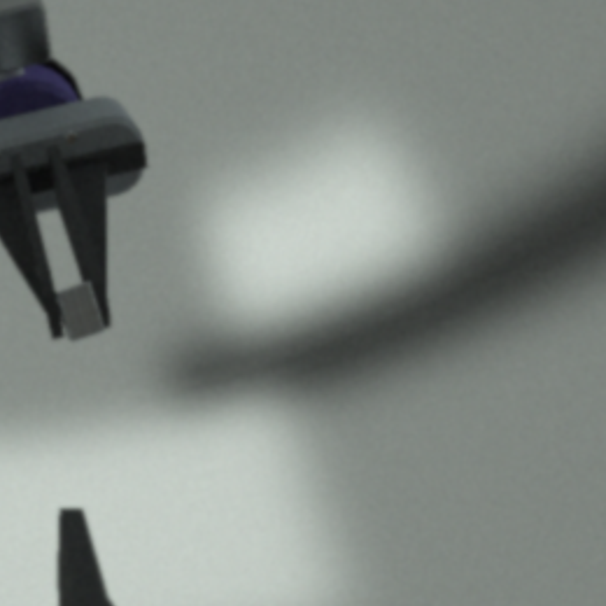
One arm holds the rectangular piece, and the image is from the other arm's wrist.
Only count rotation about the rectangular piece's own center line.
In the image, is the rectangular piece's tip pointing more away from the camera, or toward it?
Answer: toward

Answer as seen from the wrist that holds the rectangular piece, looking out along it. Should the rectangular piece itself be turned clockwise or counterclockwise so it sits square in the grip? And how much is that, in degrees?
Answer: 6° counterclockwise
